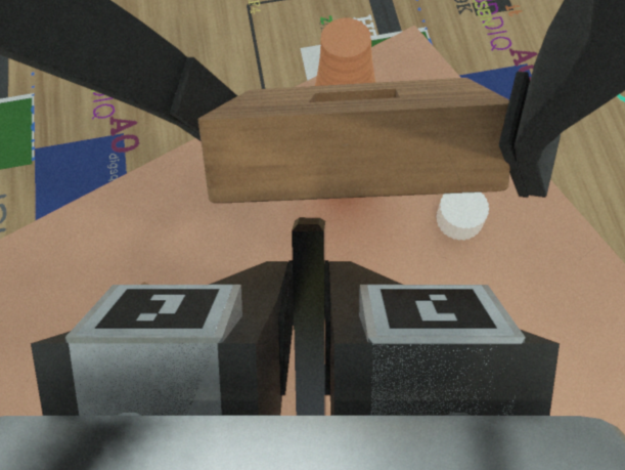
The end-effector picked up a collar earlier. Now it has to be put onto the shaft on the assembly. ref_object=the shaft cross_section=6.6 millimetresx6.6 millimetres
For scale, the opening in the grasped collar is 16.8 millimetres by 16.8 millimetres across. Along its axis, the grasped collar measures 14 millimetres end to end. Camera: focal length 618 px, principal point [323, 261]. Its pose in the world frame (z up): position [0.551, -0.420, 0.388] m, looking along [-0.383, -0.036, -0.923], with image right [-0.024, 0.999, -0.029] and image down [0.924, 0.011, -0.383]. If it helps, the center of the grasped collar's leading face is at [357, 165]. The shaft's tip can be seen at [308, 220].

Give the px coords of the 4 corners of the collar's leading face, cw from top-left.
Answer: [255, 148], [464, 138], [511, 191], [205, 204]
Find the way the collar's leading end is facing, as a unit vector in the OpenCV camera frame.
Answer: [0.06, 0.93, 0.35]
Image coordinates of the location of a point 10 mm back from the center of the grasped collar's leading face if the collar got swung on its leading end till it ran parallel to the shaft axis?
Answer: [358, 116]
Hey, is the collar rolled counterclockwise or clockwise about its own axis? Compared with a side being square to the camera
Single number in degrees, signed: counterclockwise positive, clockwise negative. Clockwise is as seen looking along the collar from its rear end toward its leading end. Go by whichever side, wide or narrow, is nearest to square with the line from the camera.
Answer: -1
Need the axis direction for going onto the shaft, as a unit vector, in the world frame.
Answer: [0.71, 0.00, -0.71]
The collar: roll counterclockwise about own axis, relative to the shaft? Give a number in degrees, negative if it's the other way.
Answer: 0
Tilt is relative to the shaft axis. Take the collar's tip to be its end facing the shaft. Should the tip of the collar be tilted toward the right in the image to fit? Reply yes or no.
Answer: no
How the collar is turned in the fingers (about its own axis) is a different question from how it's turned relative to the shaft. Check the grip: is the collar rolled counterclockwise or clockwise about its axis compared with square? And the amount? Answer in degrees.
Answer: 25° counterclockwise
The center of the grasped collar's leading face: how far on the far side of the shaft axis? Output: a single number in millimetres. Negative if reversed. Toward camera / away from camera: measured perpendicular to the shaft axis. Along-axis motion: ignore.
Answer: 3
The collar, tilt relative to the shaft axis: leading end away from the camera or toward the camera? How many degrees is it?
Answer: 2° toward
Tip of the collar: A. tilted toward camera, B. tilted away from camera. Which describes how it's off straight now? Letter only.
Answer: A
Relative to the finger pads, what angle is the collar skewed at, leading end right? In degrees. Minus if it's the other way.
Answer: 4
